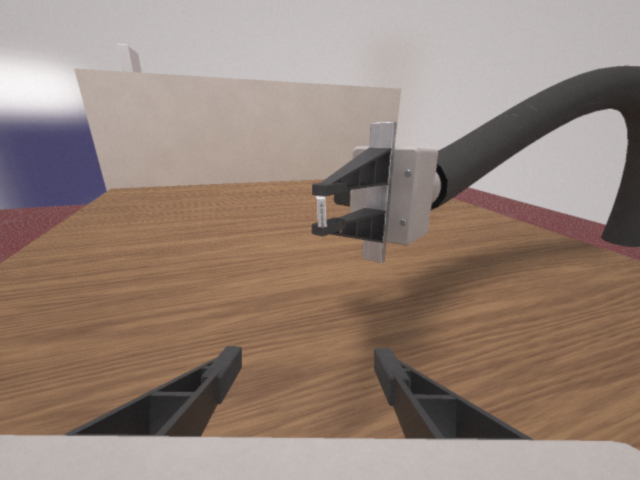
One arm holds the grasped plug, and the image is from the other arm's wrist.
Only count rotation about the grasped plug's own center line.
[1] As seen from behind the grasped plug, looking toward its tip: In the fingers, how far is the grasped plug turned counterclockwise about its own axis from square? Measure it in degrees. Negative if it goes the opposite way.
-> -5

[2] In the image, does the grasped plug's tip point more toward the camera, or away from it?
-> Toward

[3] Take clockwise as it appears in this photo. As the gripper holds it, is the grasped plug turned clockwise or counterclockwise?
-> Counterclockwise

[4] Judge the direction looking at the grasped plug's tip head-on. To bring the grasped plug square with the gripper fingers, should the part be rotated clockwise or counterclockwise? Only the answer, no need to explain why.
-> Clockwise
